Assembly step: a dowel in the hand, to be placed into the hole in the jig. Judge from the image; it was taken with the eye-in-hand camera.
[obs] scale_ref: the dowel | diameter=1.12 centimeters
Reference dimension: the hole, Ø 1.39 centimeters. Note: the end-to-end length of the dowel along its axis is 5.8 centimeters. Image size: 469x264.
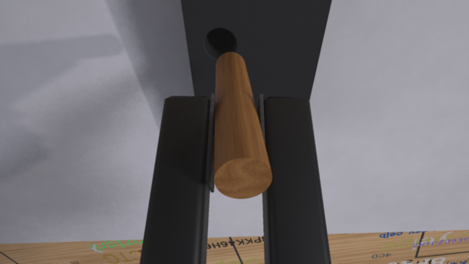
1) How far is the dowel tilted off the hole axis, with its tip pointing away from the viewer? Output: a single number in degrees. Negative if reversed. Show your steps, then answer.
Tip at (230, 66)
50 mm back along its center line: (240, 152)
If it were straight, that would be at (225, 169)
The difference has a component of 16.9 px toward the viewer
At about 2.99 px/mm, that's 16.9 / 2.99 = 5.7 mm
Its tail end leans asin(5.7 / 50) = 7° that way, so its tip points away from the viewer
Final answer: 7

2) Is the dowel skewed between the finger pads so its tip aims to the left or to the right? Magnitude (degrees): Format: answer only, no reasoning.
4 degrees left
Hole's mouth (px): (220, 44)
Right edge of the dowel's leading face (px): (245, 68)
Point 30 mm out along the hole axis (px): (215, 80)
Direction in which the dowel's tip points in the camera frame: [-0.05, -0.58, 0.81]
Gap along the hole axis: 18.5 mm
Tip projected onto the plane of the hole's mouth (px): (231, 46)
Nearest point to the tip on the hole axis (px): (217, 64)
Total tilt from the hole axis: 7 degrees
